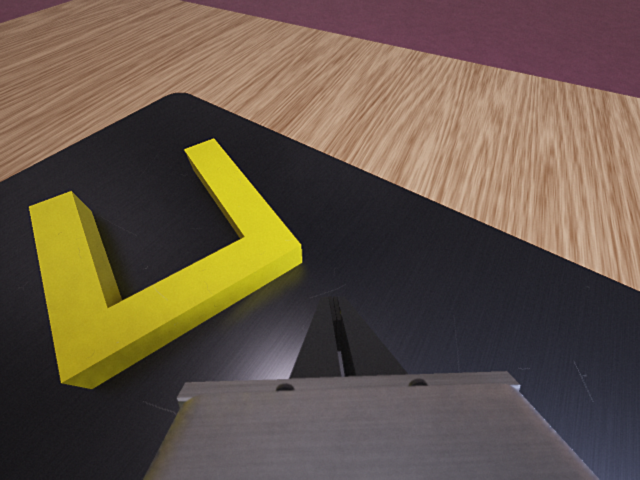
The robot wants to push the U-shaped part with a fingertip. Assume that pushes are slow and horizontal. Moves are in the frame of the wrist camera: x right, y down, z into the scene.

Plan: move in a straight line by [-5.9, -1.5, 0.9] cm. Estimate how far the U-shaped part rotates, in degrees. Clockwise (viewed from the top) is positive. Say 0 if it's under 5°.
0

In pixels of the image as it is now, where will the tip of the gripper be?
[215, 277]

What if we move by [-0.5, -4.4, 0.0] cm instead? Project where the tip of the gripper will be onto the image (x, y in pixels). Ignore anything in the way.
[322, 217]
